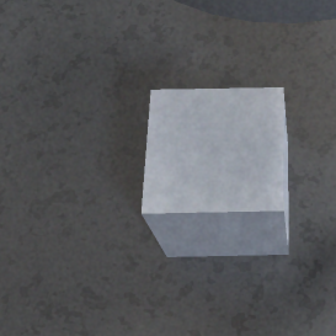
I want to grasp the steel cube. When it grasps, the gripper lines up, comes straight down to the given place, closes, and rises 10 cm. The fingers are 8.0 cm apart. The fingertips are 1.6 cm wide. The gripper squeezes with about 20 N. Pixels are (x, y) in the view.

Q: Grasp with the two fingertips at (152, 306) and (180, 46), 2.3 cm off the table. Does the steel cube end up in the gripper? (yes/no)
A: yes
